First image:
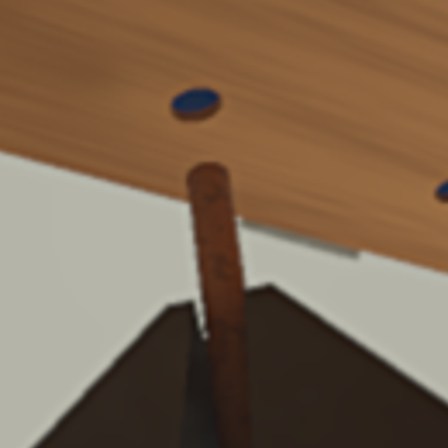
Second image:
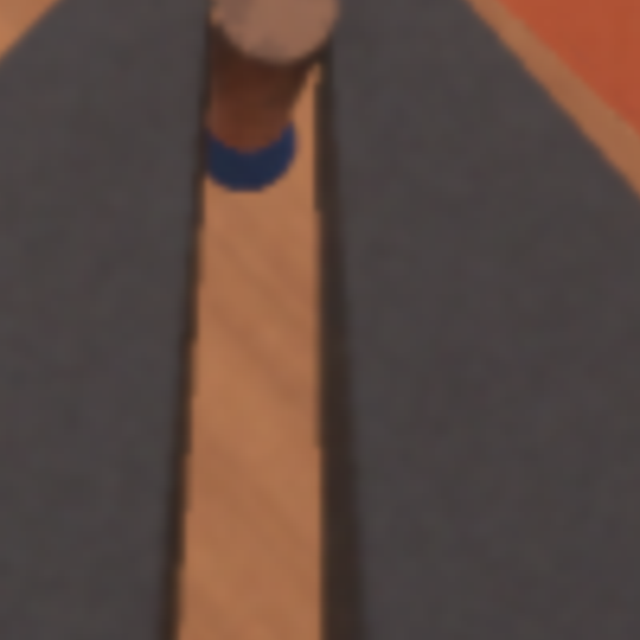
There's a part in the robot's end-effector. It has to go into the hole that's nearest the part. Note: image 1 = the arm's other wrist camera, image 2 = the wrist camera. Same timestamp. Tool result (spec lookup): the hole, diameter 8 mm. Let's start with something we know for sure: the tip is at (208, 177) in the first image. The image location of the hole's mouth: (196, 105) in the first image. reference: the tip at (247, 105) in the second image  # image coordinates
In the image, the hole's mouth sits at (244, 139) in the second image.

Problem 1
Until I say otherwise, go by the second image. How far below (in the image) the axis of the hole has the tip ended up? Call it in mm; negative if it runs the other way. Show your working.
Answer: Tip at (247, 105), hole at (244, 139)
Gap along the axis ≈ 13.8 mm
Pushed straight in, it lands at (247, 155)
Its miss has a component of 16.3 px toward the bottom of the picture
Scale that way ≈ 13.4 px/mm
Offset = 16.3 / 13.4 = 1.2 mm
=> 1.2
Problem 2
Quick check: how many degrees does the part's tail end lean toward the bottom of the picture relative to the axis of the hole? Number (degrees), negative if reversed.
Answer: 10
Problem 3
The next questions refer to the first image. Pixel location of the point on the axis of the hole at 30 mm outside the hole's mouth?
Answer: (230, 280)
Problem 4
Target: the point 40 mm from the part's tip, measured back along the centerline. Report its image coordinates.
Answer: (240, 415)
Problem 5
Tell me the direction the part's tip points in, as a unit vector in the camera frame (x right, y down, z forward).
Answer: [-0.09, -0.73, 0.68]
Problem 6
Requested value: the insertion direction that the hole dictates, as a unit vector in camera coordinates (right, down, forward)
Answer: [-0.15, -0.82, 0.56]
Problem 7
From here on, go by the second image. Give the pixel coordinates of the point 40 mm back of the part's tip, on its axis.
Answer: (268, 28)
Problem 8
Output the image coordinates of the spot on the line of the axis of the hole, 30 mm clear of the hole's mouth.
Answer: (243, 17)
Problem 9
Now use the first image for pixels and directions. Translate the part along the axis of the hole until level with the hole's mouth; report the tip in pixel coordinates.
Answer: (193, 100)
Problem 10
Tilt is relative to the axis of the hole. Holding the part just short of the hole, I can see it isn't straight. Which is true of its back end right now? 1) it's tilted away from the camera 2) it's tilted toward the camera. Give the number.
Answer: 2
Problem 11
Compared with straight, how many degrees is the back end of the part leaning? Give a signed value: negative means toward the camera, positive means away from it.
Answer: -9°
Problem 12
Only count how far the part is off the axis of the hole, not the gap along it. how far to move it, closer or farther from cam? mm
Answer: farther, 1.2 mm
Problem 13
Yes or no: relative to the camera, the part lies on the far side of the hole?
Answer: No
